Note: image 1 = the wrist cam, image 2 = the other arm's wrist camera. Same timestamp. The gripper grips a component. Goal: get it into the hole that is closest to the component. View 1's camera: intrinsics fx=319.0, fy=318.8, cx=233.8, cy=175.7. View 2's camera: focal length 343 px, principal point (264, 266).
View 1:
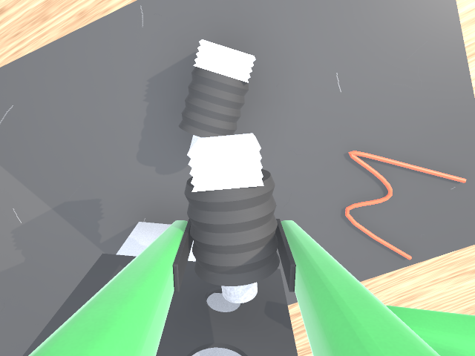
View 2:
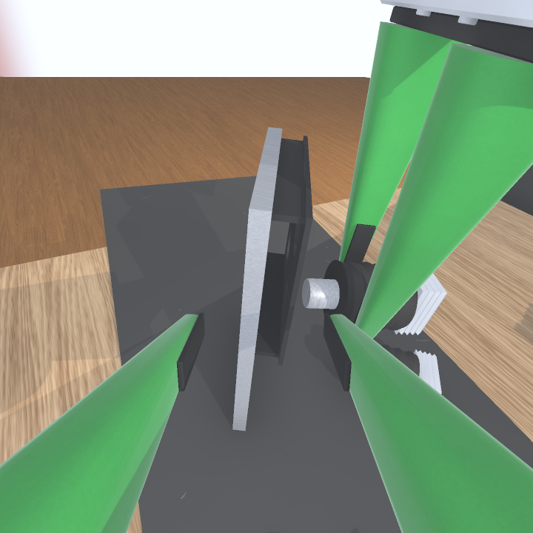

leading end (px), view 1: (240, 292)
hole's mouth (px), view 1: (223, 298)
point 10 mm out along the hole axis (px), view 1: (225, 280)
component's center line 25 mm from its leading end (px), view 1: (235, 241)
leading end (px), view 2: (306, 293)
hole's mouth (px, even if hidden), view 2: (290, 289)
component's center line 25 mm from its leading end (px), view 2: (350, 294)
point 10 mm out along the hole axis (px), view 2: (308, 291)
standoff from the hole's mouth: 8 mm
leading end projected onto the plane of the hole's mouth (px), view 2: (291, 291)
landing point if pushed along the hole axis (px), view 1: (238, 306)
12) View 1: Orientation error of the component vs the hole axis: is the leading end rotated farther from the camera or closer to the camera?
closer
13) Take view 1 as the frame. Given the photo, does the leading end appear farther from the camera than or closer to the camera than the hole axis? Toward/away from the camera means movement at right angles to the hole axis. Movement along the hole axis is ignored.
closer
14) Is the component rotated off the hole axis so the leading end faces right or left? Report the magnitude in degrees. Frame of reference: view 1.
10° right
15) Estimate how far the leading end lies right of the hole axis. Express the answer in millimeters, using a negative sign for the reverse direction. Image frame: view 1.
7
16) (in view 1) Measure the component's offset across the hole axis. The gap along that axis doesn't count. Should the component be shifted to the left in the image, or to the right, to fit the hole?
It should be shifted to the left.
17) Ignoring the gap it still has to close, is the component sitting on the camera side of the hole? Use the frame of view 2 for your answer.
Yes
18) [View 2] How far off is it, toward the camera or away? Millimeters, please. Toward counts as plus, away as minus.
+8 mm
